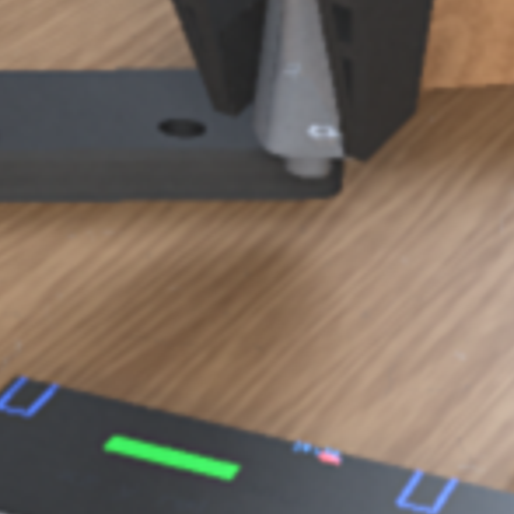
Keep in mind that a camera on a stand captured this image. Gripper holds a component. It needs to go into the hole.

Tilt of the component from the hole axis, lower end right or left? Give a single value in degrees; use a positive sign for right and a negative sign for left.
-2

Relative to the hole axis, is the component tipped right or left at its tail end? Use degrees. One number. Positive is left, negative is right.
-2

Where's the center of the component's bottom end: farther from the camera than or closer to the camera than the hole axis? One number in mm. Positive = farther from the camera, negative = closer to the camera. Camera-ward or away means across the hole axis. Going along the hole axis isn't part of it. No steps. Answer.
-16.3

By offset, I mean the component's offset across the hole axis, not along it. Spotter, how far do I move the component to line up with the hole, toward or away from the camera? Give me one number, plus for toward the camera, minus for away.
-16.3 mm

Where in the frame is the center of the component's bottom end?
(306, 168)

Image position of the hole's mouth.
(182, 128)

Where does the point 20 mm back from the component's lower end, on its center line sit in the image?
(319, 71)

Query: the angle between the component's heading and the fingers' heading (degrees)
20°

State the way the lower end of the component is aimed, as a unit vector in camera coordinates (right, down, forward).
[-0.10, 0.87, 0.48]

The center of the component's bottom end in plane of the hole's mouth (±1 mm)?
yes

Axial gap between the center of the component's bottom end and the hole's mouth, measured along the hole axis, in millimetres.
0.3 mm

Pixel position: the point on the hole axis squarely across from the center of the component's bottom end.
(182, 126)

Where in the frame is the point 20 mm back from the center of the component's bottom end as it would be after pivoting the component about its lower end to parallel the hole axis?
(315, 72)
